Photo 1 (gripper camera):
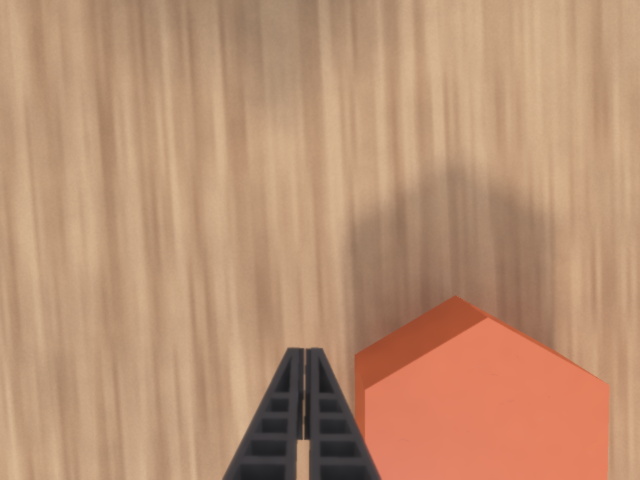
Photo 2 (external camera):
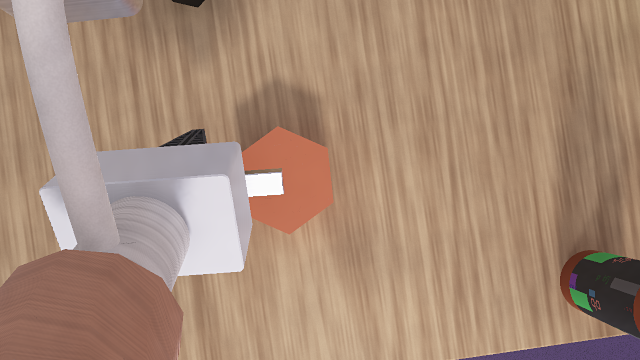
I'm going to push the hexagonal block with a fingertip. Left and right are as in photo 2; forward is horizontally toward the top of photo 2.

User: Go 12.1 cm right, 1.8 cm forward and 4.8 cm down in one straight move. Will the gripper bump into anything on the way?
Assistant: Yes.
